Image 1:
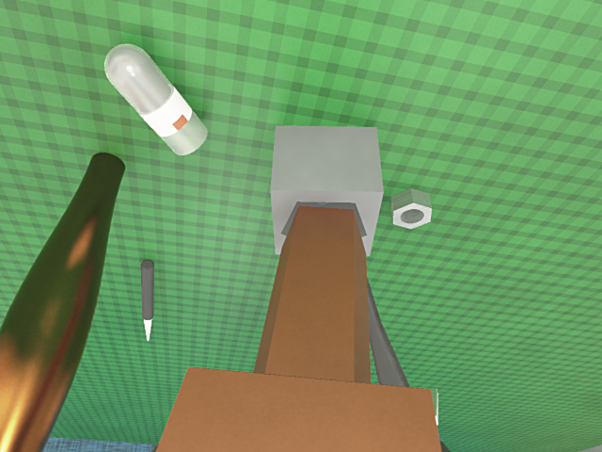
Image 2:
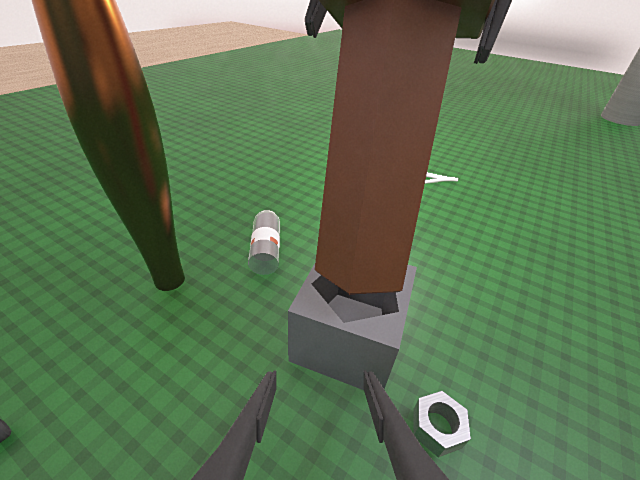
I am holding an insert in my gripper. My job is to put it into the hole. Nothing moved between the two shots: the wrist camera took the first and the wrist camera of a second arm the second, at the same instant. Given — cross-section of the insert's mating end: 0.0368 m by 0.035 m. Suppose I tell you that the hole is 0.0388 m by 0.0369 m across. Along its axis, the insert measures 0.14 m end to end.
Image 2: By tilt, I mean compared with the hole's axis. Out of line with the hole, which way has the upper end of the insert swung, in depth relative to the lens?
Away from the lens
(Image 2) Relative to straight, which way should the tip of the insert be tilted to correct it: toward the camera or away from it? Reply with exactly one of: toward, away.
away
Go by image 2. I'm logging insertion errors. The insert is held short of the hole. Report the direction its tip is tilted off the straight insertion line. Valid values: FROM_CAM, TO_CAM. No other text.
TO_CAM
